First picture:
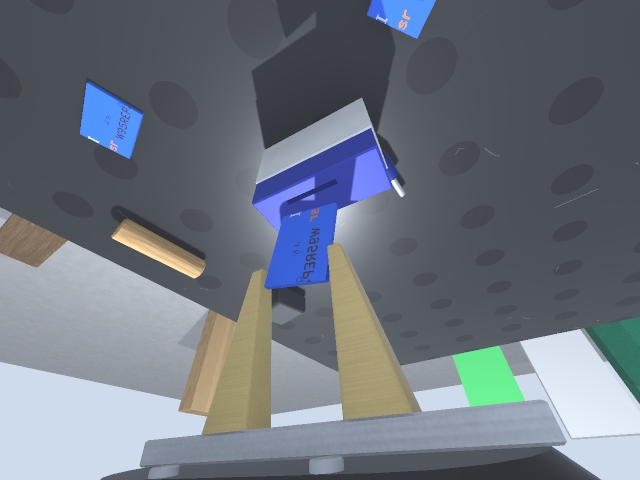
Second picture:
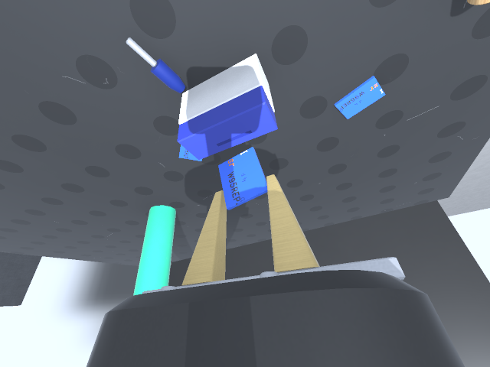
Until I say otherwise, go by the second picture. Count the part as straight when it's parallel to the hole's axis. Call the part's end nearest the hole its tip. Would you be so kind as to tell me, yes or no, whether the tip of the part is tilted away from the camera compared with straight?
Yes
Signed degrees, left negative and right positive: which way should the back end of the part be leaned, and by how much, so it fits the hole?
-8°
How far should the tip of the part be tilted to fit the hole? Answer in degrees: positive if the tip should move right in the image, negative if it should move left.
+8°
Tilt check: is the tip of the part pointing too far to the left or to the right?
left
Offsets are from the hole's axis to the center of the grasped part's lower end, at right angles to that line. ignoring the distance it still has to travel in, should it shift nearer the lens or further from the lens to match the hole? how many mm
nearer the lens, 1.2 mm
